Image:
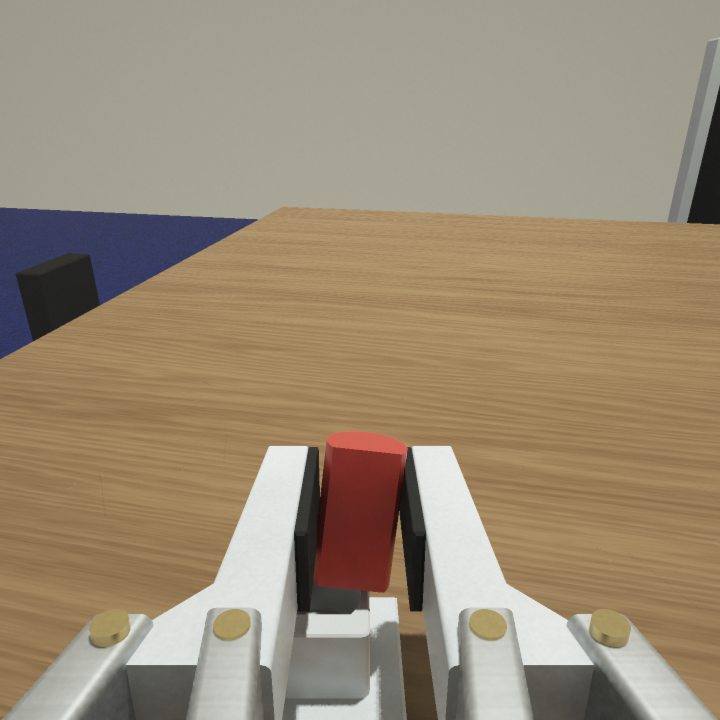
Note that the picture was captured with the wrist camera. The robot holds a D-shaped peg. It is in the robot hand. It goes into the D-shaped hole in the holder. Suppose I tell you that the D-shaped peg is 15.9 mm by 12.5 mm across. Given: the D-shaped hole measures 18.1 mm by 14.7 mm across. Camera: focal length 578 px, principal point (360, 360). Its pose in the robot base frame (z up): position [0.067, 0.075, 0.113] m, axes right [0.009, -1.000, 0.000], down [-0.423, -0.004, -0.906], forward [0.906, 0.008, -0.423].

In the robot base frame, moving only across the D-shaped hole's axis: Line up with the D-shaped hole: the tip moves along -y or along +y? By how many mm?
+y, 7 mm
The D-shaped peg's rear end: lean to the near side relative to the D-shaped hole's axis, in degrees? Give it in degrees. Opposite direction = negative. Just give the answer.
-11
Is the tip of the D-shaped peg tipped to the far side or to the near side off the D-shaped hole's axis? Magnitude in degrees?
near side, 11 degrees
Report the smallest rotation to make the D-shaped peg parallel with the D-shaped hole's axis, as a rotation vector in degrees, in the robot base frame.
[-7, -11, 1]
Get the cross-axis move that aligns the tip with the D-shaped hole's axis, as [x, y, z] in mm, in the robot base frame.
[-0.6, 7.0, 0.0]
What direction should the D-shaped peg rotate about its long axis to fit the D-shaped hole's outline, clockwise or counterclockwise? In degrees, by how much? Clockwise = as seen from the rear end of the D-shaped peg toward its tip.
0 degrees
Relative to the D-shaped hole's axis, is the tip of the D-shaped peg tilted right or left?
left
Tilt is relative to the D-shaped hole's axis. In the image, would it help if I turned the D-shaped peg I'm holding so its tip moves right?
Yes
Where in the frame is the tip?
(350, 577)
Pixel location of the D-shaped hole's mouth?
(316, 593)
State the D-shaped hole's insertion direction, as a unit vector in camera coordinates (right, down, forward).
[0.00, 0.94, 0.34]
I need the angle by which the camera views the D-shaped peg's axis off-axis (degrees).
61 degrees
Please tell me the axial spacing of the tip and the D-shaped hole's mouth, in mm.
4 mm
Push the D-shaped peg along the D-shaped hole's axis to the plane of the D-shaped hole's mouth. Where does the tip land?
(350, 592)
